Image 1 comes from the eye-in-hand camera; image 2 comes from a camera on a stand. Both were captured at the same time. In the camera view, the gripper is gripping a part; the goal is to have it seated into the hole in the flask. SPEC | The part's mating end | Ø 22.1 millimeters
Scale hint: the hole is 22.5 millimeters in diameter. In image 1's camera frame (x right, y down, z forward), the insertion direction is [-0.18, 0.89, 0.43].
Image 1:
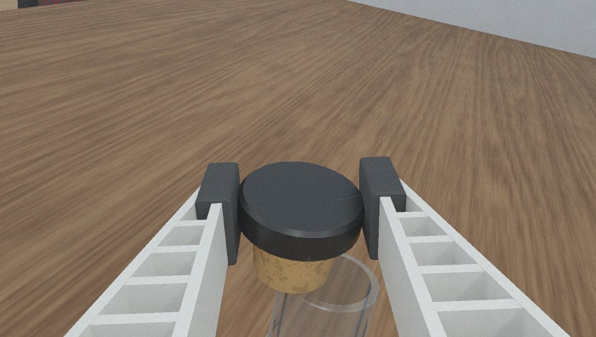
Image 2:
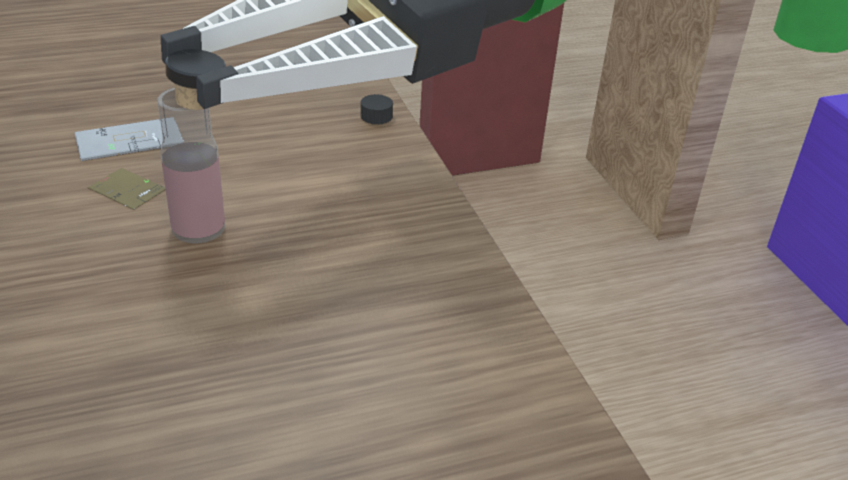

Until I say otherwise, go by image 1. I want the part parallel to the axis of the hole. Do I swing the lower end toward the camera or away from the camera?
toward
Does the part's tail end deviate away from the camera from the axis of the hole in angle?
no
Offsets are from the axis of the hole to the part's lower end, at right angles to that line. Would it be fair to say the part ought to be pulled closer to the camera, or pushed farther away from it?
pushed
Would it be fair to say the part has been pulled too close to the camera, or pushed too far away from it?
pulled
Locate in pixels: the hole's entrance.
(330, 276)
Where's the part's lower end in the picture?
(291, 265)
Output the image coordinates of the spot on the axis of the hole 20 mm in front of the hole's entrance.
(346, 214)
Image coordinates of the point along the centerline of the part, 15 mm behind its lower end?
(298, 220)
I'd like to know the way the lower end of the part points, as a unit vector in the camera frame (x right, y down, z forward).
[-0.13, 0.84, 0.53]
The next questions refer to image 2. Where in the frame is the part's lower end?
(195, 100)
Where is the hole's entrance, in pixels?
(182, 98)
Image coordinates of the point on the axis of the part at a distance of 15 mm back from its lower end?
(195, 75)
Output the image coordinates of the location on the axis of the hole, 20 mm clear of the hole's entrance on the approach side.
(178, 65)
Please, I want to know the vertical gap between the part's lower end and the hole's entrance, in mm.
3.1
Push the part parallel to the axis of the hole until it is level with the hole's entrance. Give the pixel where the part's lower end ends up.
(195, 105)
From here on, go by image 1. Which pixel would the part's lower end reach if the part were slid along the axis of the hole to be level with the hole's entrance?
(289, 274)
